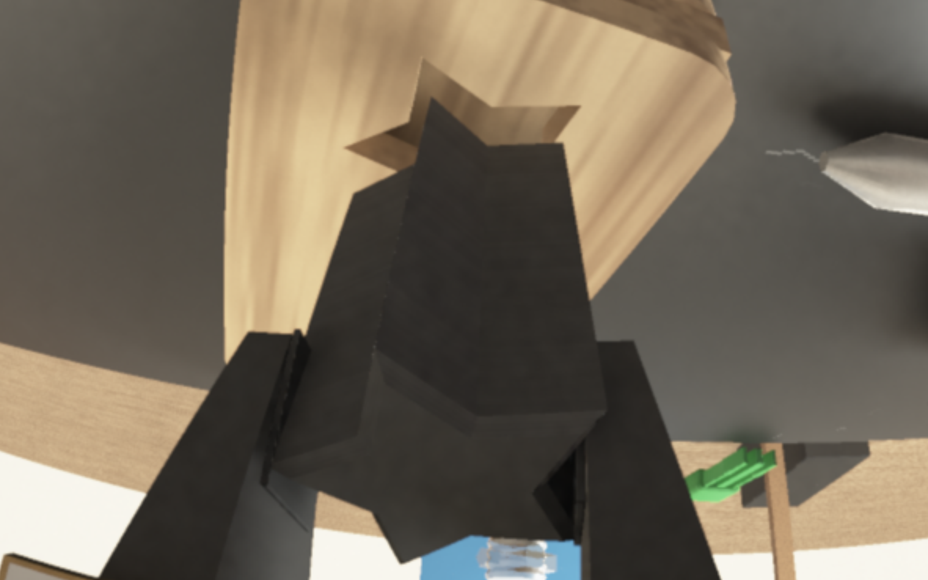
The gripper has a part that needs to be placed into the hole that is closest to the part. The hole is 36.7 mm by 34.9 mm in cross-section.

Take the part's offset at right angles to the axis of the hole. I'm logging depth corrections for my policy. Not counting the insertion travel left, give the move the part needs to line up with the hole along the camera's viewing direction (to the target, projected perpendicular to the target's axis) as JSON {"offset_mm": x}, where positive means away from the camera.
{"offset_mm": 2.6}
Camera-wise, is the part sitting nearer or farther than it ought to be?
nearer
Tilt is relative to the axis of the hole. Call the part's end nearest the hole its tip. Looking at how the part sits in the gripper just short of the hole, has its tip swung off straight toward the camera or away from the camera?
Its tip has swung 21° away from the camera.
